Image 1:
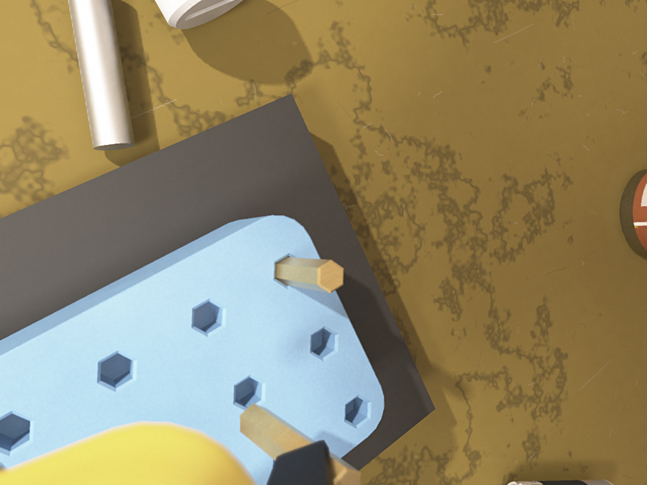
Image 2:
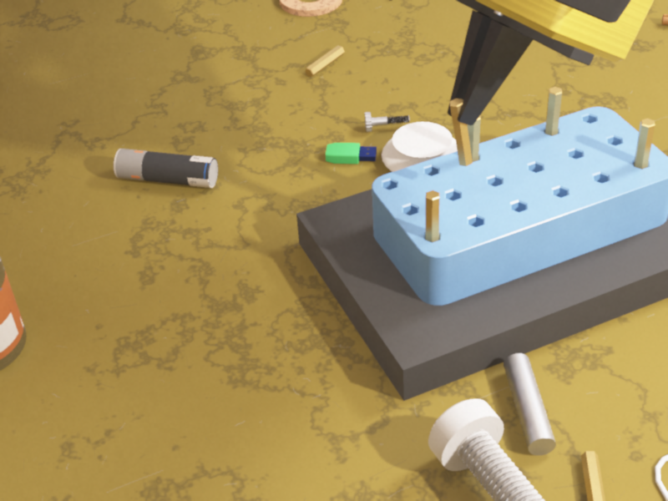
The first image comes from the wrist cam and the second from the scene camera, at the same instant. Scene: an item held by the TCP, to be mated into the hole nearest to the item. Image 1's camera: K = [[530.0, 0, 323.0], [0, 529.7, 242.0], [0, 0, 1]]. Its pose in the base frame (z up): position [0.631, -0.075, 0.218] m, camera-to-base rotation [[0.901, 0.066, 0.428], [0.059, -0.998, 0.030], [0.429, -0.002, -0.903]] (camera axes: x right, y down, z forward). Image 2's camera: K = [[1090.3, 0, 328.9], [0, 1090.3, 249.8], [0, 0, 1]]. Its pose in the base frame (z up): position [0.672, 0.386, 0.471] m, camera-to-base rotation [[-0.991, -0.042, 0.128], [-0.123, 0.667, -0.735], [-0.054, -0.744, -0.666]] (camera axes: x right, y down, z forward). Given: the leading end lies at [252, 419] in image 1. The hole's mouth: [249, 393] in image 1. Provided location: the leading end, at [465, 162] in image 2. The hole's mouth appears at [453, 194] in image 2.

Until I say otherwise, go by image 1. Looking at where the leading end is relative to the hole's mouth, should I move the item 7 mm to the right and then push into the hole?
Not yet. Tilt the item's tail end 9 degrees to the left and 4 degrees toward the top of the picture, pivoting on its leading end. Turn it 5 degrees clockwise, as seen from its tail end. Then make that move, and slide it straight in.
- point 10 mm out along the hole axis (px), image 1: [260, 402]
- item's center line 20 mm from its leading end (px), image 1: [292, 448]
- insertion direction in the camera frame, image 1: [-0.43, 0.00, 0.90]
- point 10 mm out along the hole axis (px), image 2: [453, 181]
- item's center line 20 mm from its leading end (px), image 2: [461, 133]
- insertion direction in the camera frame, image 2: [0.05, 0.74, 0.67]
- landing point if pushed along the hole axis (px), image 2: [464, 195]
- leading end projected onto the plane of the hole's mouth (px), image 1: [227, 395]
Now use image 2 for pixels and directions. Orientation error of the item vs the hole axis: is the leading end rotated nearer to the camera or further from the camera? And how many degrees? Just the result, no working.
3 degrees nearer
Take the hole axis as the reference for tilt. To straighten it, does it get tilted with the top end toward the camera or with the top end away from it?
Top toward
